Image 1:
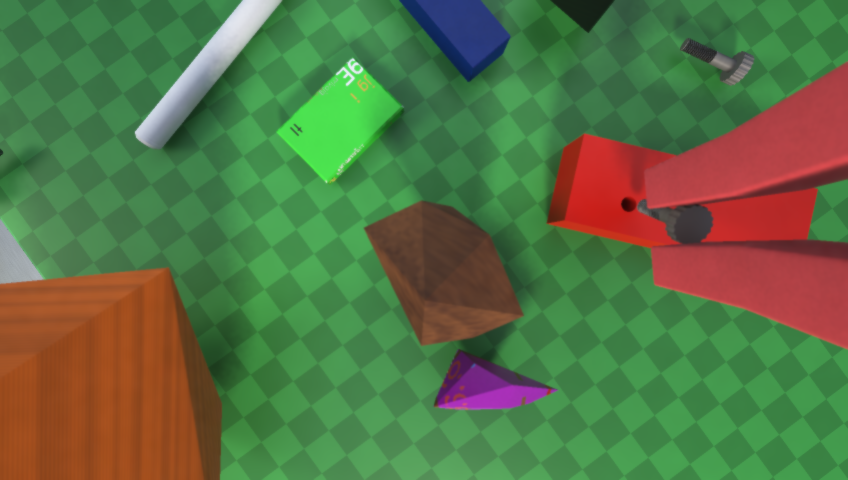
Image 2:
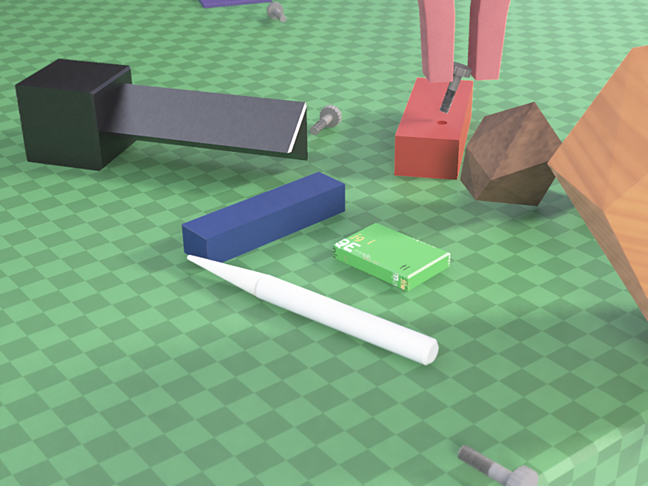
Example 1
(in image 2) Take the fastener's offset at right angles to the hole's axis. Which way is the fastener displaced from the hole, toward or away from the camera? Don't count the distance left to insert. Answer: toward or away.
away
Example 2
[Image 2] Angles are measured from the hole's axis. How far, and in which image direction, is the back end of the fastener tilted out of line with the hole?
18° to the right
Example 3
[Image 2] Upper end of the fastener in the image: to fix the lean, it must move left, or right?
left
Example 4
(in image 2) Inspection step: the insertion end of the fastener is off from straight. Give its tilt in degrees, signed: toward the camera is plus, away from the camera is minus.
8°
